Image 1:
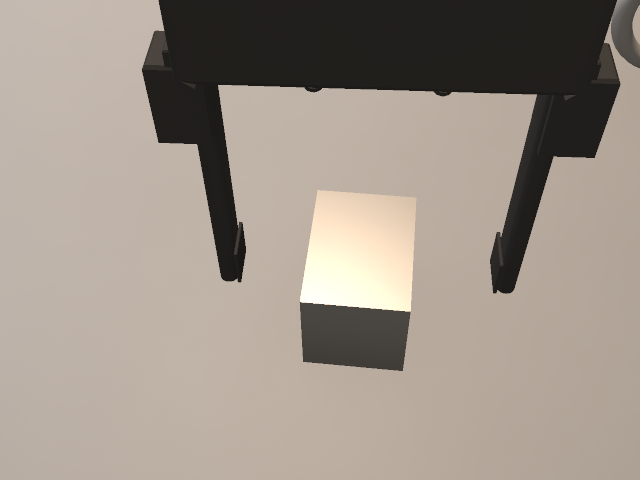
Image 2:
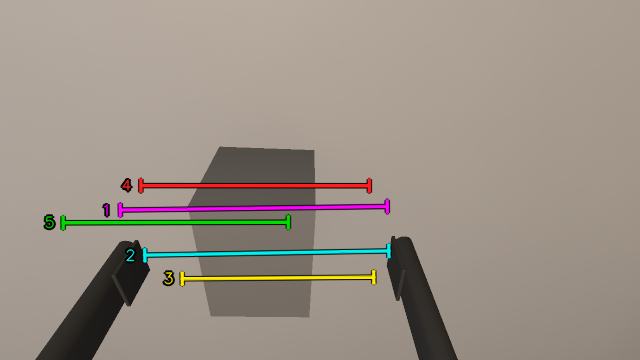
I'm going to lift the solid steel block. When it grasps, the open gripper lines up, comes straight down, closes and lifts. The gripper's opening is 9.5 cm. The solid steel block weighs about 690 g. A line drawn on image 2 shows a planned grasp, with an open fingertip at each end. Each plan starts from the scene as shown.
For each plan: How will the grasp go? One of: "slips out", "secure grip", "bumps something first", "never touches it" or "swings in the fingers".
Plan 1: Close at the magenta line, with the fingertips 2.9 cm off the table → secure grip
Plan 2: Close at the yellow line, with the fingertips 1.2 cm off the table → never touches it
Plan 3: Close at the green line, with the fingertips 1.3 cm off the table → bumps something first
